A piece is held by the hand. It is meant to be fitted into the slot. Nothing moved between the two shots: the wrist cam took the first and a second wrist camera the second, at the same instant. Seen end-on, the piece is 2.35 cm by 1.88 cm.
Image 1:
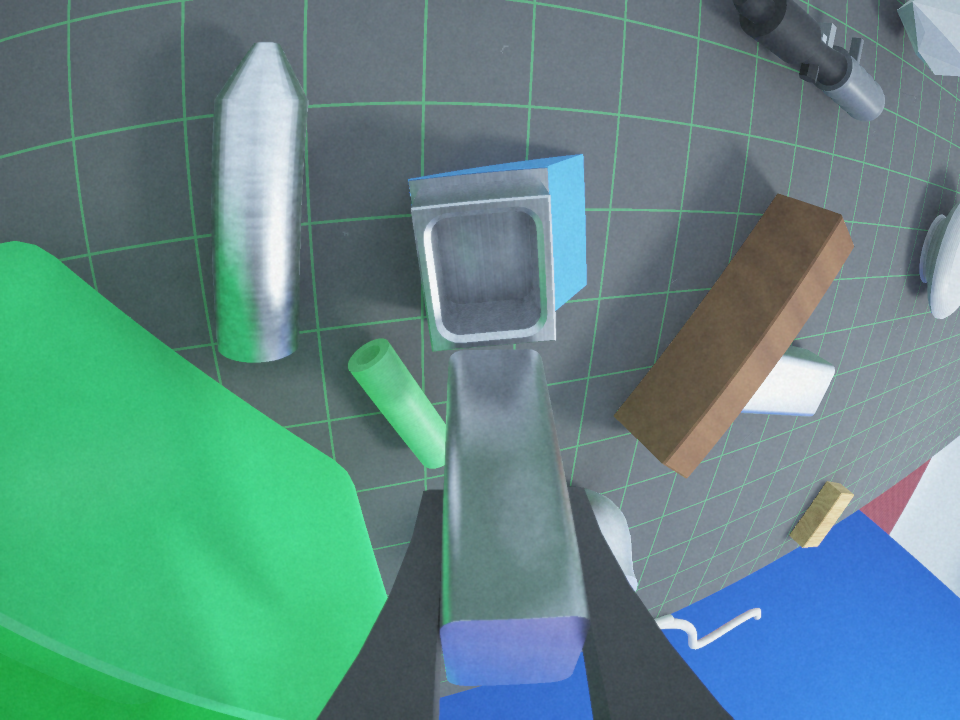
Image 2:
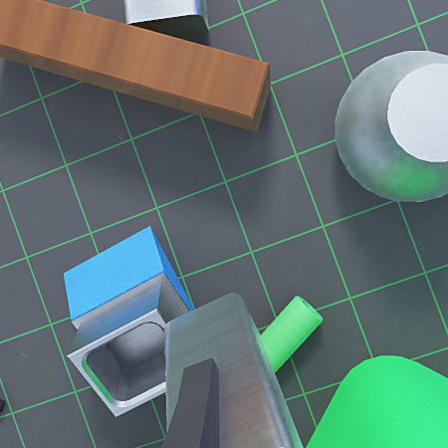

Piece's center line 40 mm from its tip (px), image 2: [234, 437]
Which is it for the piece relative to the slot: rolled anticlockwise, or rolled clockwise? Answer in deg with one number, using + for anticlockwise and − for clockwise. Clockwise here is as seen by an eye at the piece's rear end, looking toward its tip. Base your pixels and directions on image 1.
-5
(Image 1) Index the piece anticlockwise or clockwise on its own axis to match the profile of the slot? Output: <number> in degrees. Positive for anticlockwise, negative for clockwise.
5
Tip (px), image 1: [494, 396]
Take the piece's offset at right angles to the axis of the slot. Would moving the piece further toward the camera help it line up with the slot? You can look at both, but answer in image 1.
Yes
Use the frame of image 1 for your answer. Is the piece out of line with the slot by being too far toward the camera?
No
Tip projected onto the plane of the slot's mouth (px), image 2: [212, 328]
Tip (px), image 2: [213, 334]
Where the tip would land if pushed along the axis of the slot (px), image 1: [494, 389]
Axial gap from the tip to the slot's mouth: 3 mm
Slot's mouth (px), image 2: [135, 365]
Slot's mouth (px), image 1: [487, 277]
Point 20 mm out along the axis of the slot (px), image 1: [491, 324]
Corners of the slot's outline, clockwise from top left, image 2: [80, 359], [153, 321], [189, 372], [118, 407]
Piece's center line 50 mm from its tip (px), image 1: [509, 613]
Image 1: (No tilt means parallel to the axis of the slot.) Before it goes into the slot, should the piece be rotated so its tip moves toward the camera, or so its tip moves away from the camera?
It should be rotated so its tip moves away from the camera.
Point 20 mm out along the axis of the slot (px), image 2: [126, 415]
